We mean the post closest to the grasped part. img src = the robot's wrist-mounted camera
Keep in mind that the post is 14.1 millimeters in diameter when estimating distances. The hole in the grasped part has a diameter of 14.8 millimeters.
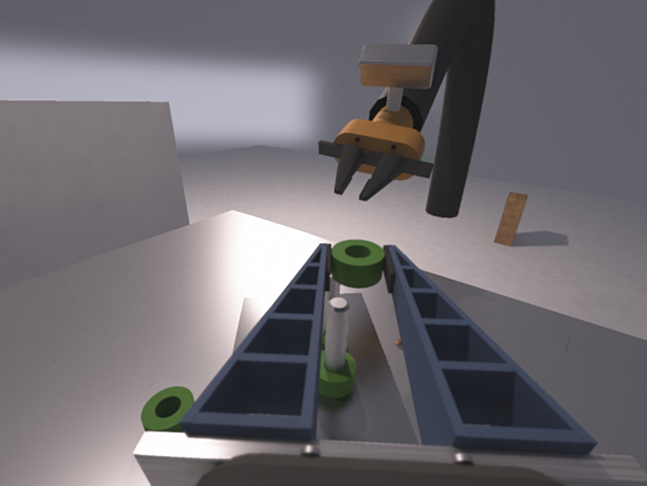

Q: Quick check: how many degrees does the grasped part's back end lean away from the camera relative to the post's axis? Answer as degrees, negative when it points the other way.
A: -2
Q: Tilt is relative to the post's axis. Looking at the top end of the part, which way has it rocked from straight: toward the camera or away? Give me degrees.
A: Toward the camera, 2°
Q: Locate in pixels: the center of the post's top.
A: [338, 302]
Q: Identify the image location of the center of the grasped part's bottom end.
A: [356, 273]
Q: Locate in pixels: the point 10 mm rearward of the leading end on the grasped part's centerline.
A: [357, 258]
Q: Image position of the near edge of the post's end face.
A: [338, 307]
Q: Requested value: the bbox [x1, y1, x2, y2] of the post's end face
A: [330, 297, 346, 307]
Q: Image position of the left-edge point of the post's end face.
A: [330, 301]
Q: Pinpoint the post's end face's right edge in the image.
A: [346, 303]
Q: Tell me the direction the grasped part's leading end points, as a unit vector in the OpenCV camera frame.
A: [0.00, 0.88, 0.47]
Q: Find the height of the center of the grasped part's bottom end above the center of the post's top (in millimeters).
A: 21
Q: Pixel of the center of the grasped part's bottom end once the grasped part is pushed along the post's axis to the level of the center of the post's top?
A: [353, 303]
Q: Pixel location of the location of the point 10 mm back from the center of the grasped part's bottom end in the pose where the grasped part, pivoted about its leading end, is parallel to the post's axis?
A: [357, 258]
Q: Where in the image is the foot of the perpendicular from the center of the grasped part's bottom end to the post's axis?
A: [340, 272]
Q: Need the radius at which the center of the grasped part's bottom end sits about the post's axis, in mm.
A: 9
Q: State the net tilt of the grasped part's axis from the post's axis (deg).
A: 3
